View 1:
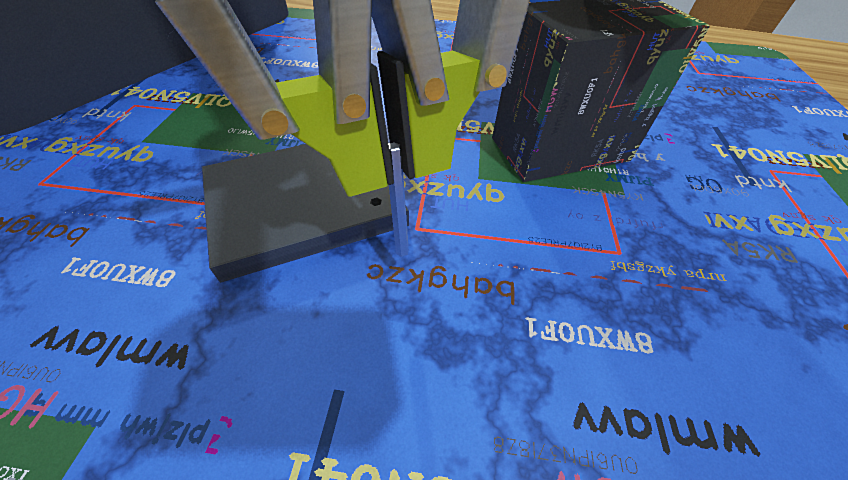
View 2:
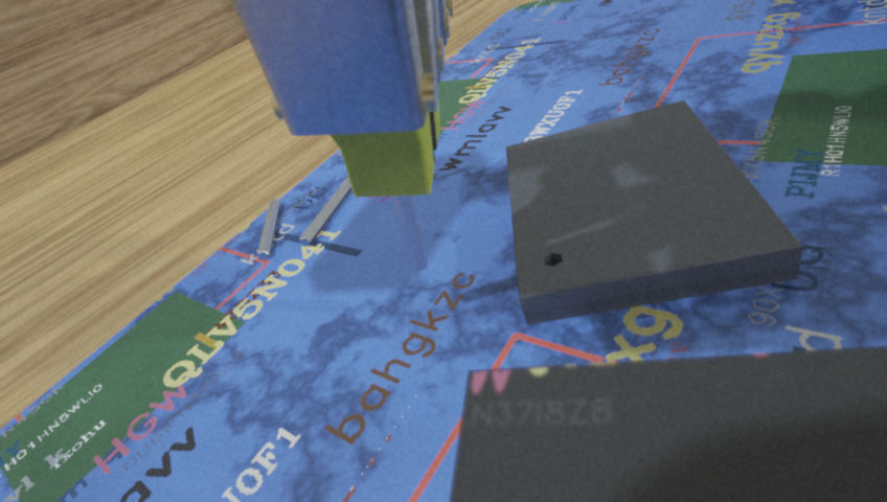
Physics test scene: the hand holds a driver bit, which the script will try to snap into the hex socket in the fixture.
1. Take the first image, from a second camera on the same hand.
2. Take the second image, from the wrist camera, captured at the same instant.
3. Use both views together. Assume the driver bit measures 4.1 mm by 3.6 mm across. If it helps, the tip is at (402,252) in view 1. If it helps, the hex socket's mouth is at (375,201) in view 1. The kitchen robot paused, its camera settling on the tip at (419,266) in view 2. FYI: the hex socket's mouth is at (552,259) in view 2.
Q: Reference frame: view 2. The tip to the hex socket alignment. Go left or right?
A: right

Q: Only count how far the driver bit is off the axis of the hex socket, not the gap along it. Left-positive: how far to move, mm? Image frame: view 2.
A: -28.0 mm

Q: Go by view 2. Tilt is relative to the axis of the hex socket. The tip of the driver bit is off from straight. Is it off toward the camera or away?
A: away

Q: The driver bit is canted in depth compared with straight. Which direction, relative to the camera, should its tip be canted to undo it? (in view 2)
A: Toward the camera

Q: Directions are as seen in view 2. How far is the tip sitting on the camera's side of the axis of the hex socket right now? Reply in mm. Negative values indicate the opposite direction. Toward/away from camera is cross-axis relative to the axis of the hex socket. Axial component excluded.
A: -6.8

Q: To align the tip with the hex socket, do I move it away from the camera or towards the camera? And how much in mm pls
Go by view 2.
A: towards, 6.8 mm

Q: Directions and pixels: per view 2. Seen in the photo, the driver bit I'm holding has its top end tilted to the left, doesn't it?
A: No

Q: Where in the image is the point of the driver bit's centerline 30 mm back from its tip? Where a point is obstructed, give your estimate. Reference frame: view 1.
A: (394,166)

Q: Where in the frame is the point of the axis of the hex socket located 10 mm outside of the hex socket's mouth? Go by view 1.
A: (373,180)

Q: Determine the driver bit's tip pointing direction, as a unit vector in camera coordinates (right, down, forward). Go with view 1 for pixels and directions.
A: [0.02, 0.74, 0.68]

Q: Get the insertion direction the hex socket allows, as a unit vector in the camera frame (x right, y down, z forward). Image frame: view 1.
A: [-0.03, 0.63, 0.77]

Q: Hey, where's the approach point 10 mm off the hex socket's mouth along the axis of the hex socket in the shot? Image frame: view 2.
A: (544,223)

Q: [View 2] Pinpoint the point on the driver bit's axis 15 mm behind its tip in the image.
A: (405,212)

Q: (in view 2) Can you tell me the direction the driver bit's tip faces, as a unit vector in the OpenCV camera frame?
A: [0.16, 0.76, 0.63]

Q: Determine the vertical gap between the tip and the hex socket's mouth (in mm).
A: 5.1 mm

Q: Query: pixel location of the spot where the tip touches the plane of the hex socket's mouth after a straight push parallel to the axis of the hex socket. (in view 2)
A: (427,282)

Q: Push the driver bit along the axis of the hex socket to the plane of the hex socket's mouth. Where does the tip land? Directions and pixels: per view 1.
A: (402,262)
